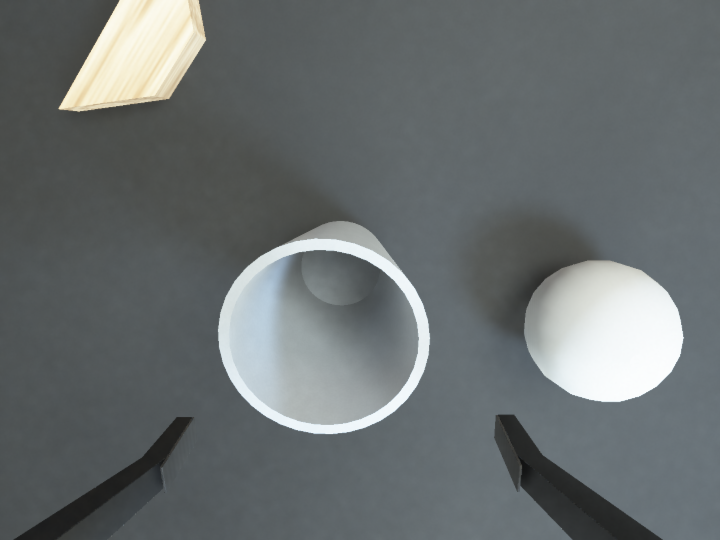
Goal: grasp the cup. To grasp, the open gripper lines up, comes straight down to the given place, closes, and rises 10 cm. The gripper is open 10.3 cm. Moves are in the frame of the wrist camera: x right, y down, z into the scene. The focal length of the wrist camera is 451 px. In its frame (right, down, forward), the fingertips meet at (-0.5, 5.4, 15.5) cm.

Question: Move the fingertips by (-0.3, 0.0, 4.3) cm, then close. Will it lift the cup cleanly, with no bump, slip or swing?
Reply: No.

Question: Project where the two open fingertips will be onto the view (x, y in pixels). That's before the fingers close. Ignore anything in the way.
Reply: (224, 394) and (457, 392)
